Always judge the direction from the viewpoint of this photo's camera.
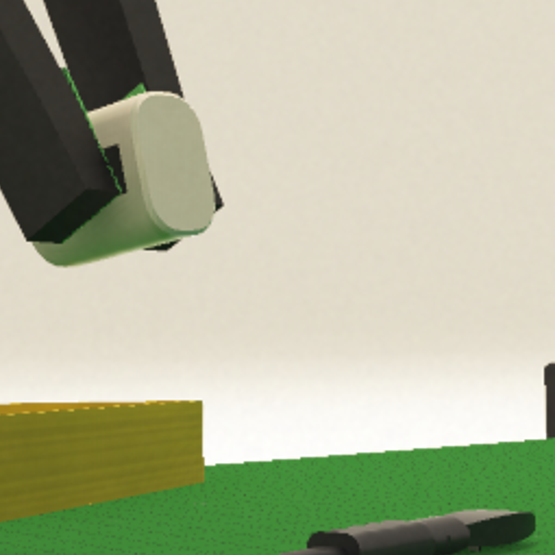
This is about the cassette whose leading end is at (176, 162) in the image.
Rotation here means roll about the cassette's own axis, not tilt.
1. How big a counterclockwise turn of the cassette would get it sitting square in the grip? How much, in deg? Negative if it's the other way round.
-5.0

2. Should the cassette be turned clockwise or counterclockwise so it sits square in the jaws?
clockwise
